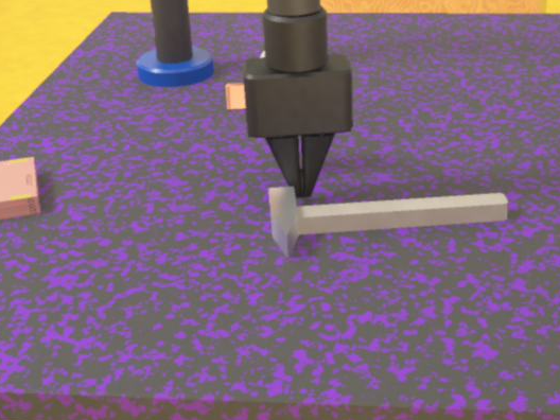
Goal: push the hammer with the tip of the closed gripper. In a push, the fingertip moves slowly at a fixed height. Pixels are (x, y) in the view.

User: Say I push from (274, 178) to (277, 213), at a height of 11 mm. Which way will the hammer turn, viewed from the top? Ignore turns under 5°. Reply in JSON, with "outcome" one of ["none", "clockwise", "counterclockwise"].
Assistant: {"outcome": "counterclockwise"}
